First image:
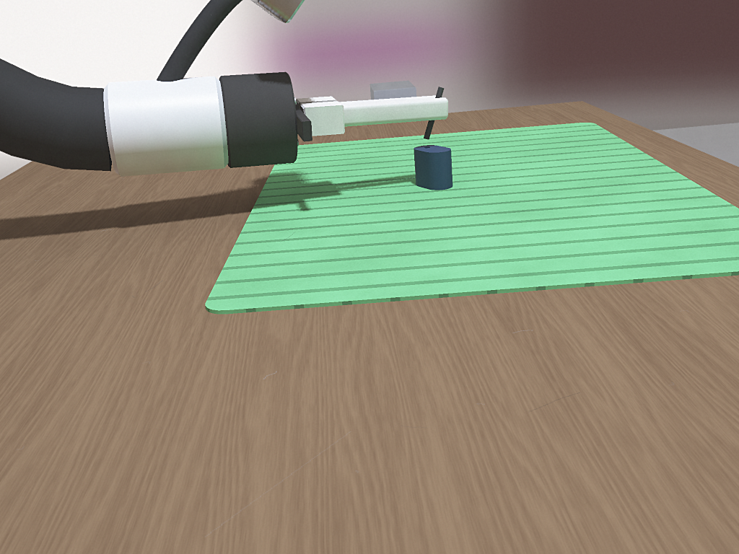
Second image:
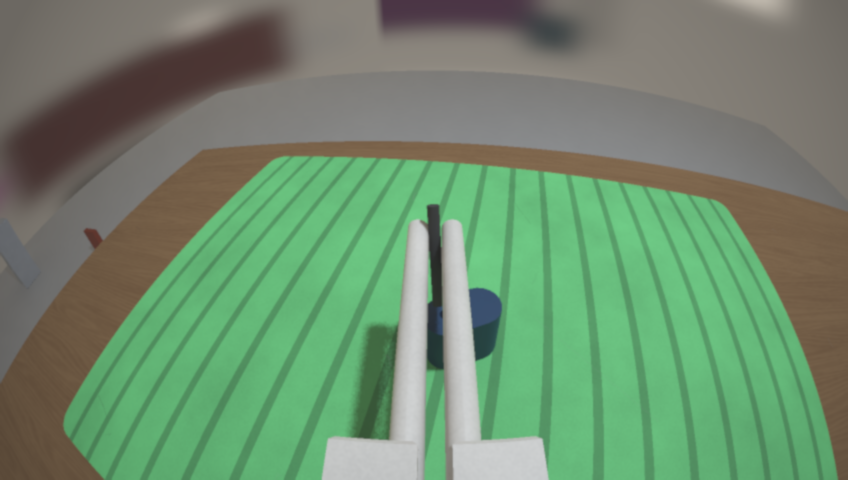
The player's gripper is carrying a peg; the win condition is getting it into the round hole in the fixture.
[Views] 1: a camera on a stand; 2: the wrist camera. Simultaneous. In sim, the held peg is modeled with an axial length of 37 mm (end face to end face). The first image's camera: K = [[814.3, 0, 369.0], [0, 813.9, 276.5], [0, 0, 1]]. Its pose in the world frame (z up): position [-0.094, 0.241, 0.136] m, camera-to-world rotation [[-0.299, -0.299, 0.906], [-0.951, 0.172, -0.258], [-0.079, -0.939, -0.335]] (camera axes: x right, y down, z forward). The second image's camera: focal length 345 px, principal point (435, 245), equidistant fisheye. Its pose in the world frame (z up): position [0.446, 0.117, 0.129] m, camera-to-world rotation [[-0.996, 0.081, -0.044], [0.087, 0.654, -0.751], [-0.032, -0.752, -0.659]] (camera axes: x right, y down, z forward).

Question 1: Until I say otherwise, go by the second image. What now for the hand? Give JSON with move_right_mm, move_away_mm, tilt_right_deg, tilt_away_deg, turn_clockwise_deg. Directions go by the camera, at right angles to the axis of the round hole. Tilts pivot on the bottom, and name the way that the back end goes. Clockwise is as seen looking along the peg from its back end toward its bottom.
{"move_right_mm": 2.5, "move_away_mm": -0.4, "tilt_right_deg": 1, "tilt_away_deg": -21, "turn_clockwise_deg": 0}
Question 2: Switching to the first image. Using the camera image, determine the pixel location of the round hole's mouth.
(427, 147)
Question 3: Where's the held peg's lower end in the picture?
(426, 138)
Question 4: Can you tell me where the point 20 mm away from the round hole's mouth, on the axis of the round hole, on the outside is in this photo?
(425, 118)
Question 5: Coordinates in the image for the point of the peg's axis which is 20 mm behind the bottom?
(434, 111)
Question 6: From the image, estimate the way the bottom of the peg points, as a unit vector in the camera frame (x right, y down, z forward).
[-0.27, 0.93, 0.23]
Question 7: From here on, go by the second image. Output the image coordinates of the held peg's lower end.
(438, 304)
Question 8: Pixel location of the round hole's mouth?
(445, 314)
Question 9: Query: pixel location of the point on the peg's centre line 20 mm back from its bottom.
(435, 253)
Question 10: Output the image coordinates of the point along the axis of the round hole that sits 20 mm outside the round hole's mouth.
(444, 277)
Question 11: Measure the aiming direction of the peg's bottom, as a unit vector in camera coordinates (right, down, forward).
[0.05, 0.94, 0.35]
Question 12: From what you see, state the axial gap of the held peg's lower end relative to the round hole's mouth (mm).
5.6 mm
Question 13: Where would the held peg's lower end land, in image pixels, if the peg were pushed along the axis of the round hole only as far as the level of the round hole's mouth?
(438, 313)
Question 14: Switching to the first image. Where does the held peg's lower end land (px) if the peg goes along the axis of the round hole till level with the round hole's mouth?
(426, 146)
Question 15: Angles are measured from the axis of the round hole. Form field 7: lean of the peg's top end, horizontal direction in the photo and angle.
Right, 19.8°
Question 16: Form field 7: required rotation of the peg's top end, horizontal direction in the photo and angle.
Left, 19.8°
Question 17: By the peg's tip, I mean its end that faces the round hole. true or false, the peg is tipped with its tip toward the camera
true
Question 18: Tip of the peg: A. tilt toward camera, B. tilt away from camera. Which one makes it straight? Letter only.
B
